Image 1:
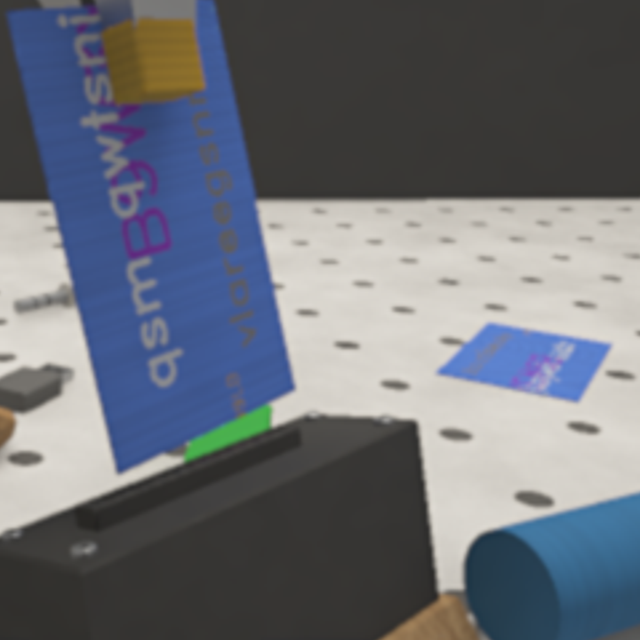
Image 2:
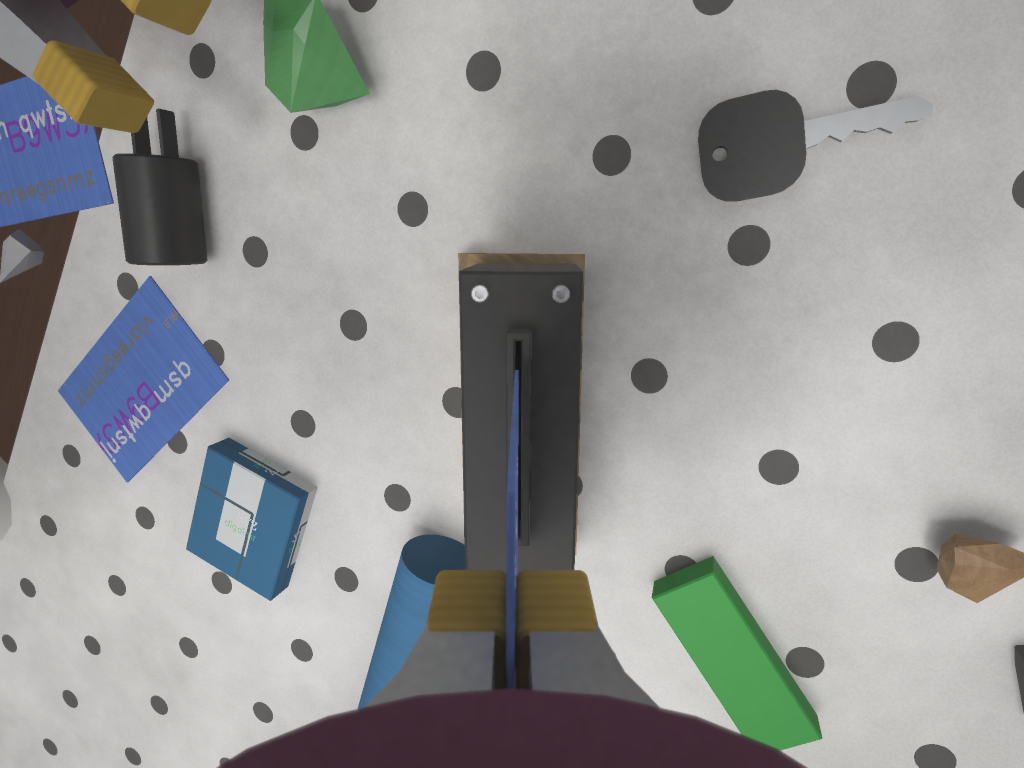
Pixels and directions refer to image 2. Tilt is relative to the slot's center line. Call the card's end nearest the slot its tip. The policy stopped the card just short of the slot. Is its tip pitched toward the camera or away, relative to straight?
Its tip is pitched away from the camera.

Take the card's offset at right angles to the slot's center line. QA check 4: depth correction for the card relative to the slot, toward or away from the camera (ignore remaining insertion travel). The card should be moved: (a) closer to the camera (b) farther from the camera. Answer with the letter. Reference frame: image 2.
a

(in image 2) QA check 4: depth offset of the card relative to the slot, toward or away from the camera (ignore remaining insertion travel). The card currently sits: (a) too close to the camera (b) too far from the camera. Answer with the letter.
b

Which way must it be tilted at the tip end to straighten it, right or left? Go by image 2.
right

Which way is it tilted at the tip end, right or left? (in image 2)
left
